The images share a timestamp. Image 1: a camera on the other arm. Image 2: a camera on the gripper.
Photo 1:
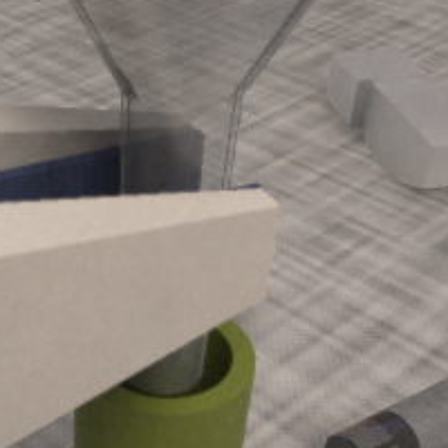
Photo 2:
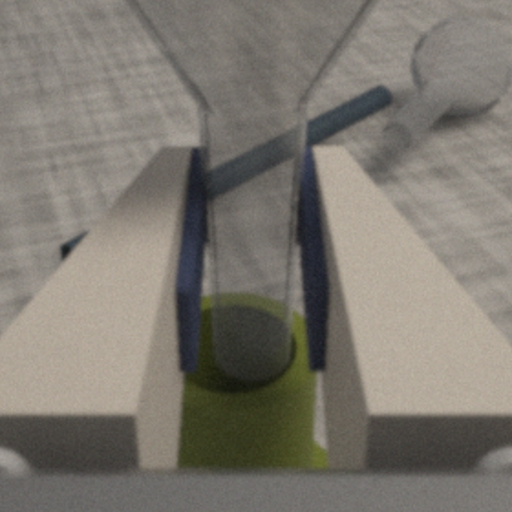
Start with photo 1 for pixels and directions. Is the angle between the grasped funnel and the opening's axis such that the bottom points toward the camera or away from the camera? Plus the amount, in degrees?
0 degrees

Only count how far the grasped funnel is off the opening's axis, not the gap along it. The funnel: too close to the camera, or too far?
Too close

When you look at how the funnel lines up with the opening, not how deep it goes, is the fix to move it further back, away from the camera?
Yes

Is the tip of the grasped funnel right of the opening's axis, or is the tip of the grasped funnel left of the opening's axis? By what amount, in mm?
0.0 mm

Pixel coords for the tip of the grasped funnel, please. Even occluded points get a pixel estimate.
(162, 367)

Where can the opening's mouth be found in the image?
(163, 352)

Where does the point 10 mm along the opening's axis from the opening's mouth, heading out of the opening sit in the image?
(168, 296)

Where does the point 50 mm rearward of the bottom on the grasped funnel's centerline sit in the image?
(187, 11)

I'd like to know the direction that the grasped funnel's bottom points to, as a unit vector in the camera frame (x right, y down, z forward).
[0.04, 0.76, 0.65]

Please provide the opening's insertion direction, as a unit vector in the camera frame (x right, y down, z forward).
[0.04, 0.76, 0.65]

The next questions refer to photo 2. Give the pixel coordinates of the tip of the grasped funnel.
(252, 353)

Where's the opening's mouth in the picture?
(232, 346)

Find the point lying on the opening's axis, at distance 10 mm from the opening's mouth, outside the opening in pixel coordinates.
(231, 293)

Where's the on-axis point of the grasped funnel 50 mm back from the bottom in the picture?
(252, 36)

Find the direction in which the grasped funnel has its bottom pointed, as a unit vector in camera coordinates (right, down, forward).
[0.00, 0.87, 0.49]

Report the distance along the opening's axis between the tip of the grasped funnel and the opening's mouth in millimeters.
0.2 mm

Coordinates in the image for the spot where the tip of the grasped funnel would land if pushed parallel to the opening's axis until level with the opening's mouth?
(252, 354)

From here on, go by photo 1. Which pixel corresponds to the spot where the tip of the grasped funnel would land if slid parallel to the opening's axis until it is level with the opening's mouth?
(162, 368)

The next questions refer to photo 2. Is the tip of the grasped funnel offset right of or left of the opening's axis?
Right

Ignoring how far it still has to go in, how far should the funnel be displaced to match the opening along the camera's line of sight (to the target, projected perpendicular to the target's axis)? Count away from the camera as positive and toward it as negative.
+1.8 mm

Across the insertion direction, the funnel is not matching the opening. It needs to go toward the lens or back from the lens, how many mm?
Back from the lens, 1.8 mm.
